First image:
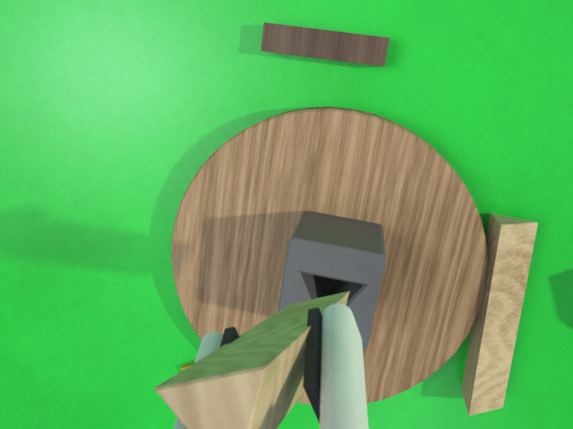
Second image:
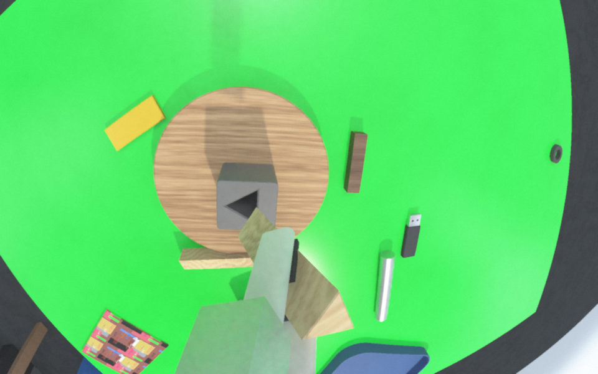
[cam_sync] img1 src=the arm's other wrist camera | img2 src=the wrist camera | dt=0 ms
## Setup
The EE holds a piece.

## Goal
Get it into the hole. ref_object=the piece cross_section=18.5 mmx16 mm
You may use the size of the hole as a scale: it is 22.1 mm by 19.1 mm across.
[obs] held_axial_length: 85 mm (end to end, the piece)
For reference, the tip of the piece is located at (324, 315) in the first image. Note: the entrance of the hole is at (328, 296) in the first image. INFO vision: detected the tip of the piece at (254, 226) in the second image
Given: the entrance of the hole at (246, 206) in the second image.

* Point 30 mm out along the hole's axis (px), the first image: (321, 338)
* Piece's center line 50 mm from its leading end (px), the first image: (280, 355)
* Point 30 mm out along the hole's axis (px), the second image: (245, 231)
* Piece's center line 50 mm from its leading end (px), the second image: (289, 268)
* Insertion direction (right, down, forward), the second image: [-0.13, -0.39, 0.91]
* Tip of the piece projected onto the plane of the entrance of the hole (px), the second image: (254, 206)
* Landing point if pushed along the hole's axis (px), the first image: (330, 283)
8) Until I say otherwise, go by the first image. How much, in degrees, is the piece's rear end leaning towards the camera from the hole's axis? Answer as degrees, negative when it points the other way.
15
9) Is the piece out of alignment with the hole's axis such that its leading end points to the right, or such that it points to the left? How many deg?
Right, 9°
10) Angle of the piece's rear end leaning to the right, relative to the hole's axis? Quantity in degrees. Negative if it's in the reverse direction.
-9
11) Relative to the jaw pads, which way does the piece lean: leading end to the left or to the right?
Right
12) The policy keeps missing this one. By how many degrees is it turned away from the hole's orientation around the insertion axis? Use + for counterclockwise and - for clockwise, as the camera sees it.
26°
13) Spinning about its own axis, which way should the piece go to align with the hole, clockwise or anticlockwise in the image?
It should go clockwise.
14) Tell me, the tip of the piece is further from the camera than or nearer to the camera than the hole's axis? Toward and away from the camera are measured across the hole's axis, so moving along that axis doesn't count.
Nearer
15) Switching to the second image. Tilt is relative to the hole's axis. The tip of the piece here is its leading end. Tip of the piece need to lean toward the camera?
Yes
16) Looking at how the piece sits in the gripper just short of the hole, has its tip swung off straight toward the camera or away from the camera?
Its tip has swung 9° away from the camera.
